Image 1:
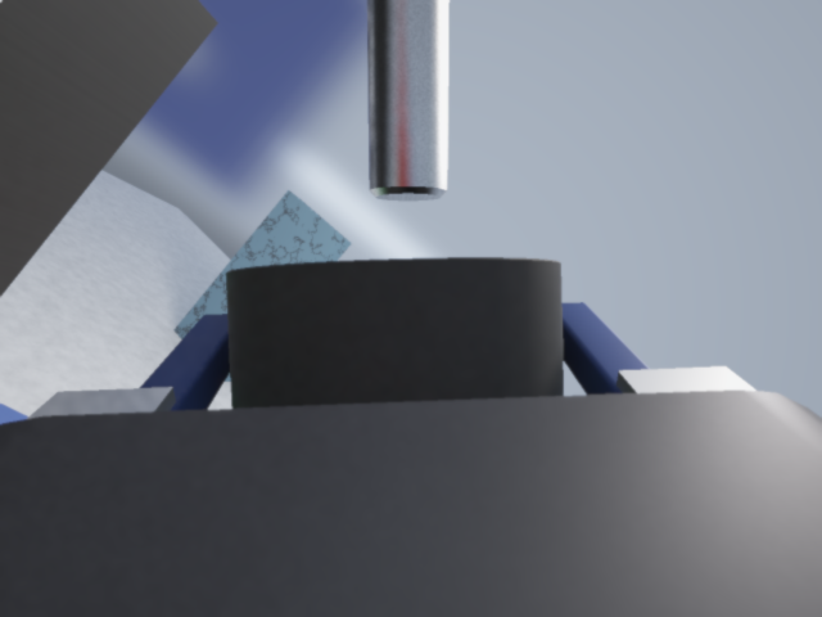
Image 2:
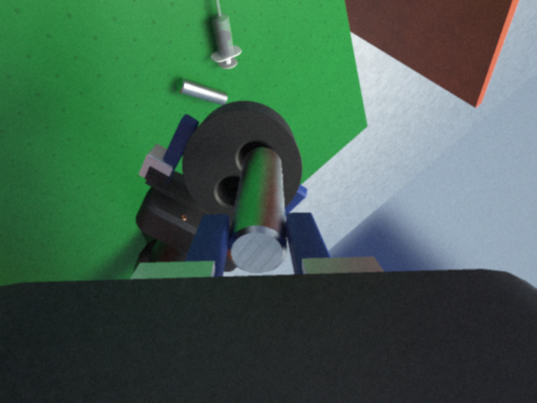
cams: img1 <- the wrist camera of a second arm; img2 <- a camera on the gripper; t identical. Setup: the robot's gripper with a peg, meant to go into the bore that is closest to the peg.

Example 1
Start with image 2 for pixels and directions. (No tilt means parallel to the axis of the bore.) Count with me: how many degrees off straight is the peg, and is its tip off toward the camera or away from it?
5 degrees, toward the camera.
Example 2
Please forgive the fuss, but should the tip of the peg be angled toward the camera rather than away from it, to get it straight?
No
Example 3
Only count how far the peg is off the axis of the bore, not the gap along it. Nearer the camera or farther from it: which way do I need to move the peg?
Farther from it.
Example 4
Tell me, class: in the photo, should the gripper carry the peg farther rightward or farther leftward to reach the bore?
It should carry it farther leftward.
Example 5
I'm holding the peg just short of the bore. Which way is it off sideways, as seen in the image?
Right.
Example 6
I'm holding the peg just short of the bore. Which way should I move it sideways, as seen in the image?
Left.
